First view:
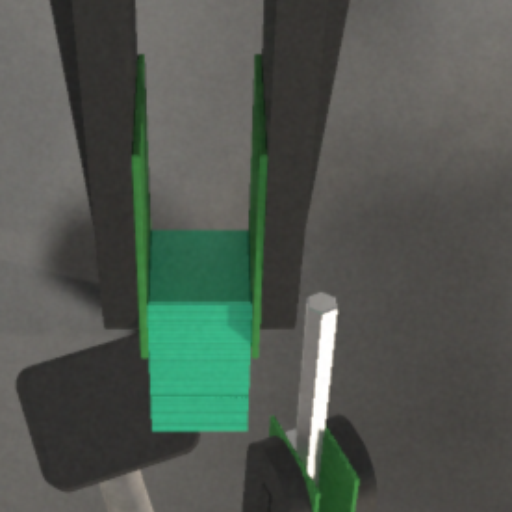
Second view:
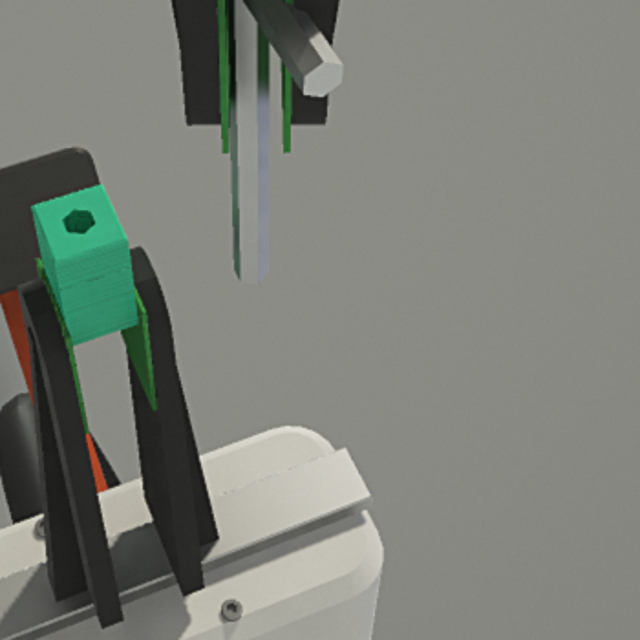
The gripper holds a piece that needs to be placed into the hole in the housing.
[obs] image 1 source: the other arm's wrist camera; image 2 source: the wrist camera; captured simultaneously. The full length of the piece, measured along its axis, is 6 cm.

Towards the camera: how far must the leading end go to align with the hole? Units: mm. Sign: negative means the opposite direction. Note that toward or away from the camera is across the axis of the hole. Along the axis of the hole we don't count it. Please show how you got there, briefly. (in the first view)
Leading end at (321, 302), hole at (199, 394)
Gap along the axis ≈ 10.2 mm
Pushed straight in, it lands at (326, 254)
Its miss has a component of 146.7 px away from the camera
Scale that way ≈ 5.05 px/mm
Offset = 146.7 / 5.05 = 29.0 mm
Answer: 29.0
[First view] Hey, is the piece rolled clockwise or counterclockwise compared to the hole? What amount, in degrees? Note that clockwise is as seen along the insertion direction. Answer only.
0°
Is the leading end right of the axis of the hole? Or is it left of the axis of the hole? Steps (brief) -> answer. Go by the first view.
Leading end at (321, 302), hole at (199, 394)
Gap along the axis ≈ 10.2 mm
Pushed straight in, it lands at (326, 254)
Its miss has a component of 119.0 px right
Scale that way ≈ 7.03 px/mm
Offset = 119.0 / 7.03 = 16.9 mm
Answer: Right
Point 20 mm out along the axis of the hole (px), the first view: (199, 484)
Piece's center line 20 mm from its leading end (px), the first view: (313, 387)
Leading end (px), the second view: (251, 272)
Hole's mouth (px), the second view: (78, 221)
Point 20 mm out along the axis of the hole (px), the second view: (65, 138)
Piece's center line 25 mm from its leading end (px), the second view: (249, 158)
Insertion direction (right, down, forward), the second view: [0.03, 0.68, 0.73]
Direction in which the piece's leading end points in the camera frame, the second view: [0.03, 0.68, 0.73]
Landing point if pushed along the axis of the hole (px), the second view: (251, 312)
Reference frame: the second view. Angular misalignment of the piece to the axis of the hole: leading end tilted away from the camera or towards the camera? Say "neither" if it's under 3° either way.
neither
